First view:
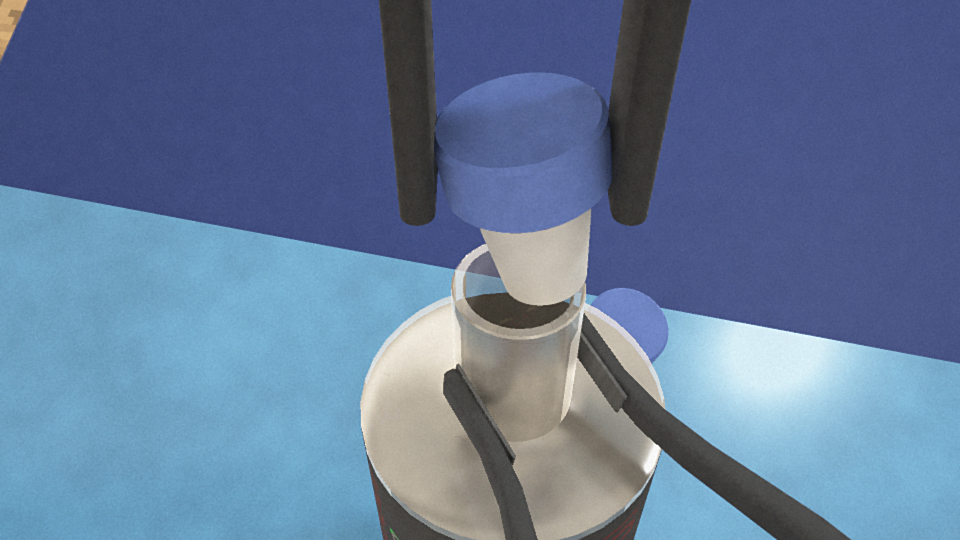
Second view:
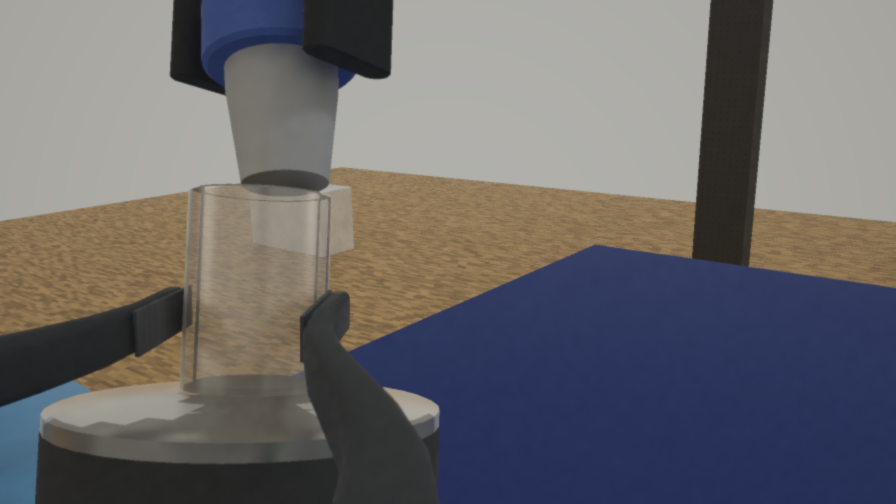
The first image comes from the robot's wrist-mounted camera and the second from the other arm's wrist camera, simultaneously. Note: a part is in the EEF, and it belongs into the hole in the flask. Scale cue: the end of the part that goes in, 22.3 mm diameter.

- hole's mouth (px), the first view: (518, 284)
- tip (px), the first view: (544, 275)
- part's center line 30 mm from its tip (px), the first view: (524, 155)
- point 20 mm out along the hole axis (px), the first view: (522, 214)
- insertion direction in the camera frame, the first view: [0.00, 0.68, 0.74]
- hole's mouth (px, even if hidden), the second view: (262, 193)
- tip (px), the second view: (285, 183)
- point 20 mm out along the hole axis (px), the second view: (266, 94)
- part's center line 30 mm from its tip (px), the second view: (281, 45)
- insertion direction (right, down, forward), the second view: [-0.03, 1.00, -0.05]
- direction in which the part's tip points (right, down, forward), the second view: [0.08, 0.97, -0.21]
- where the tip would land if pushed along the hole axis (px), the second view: (285, 193)
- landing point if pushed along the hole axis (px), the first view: (544, 281)
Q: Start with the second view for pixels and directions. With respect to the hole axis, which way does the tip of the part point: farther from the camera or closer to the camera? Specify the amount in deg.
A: closer, 11°
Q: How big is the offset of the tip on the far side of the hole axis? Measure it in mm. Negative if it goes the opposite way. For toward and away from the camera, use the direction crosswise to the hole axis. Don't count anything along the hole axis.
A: -3.2
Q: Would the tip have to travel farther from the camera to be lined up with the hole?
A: yes
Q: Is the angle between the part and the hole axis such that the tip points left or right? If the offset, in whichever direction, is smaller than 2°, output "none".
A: right
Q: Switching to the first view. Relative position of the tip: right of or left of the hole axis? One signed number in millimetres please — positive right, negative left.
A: 5.2
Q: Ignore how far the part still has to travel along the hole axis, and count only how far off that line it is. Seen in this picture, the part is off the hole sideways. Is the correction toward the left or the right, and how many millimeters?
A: Toward the left, 5.2 mm
